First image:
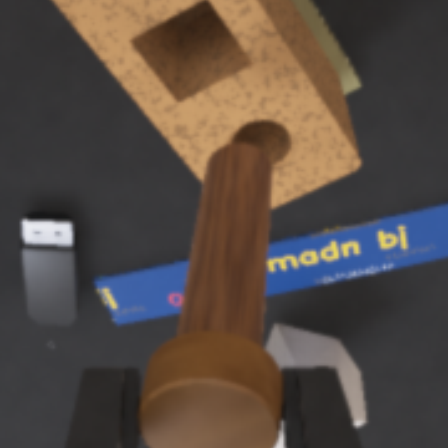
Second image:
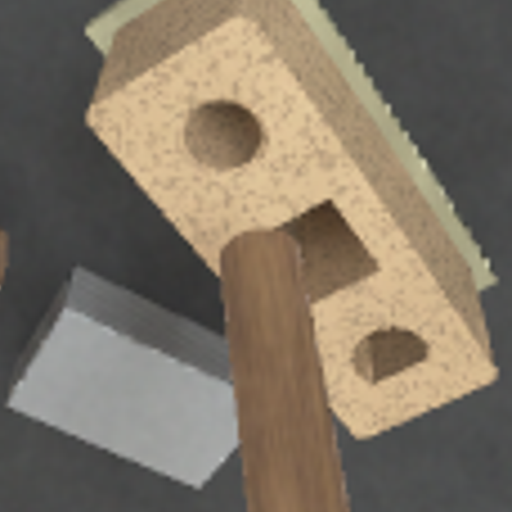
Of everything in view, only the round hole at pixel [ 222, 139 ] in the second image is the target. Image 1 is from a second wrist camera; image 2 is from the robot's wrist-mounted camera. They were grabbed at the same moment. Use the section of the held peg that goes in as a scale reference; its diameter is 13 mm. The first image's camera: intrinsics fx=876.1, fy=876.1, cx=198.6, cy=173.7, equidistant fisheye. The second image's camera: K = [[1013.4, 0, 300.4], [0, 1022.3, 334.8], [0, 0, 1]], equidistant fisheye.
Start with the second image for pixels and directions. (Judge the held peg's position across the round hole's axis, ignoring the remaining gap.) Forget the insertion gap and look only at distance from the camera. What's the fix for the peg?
Move it toward the camera.
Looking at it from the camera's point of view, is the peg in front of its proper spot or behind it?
behind
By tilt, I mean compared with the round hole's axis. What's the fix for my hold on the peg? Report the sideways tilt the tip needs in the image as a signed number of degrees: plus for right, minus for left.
7°
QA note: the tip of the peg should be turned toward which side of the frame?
Right
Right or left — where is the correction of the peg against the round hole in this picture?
Left
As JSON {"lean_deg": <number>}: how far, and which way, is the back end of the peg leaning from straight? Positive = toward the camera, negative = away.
{"lean_deg": -8}
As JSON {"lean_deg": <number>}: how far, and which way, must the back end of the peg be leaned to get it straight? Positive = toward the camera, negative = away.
{"lean_deg": 8}
